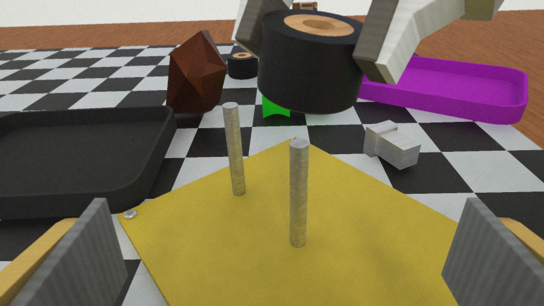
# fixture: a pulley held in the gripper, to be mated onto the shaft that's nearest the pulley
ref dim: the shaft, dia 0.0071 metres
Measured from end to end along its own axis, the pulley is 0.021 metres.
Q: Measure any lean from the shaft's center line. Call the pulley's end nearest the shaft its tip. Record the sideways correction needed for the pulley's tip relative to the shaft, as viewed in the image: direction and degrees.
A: Right, 8°
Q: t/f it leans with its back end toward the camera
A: true
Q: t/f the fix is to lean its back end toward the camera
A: false
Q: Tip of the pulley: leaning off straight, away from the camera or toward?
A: Away
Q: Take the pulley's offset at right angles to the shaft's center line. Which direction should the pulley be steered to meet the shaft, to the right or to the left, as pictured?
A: It should be steered to the left.
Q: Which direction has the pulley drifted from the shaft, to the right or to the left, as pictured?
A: It has drifted to the right.
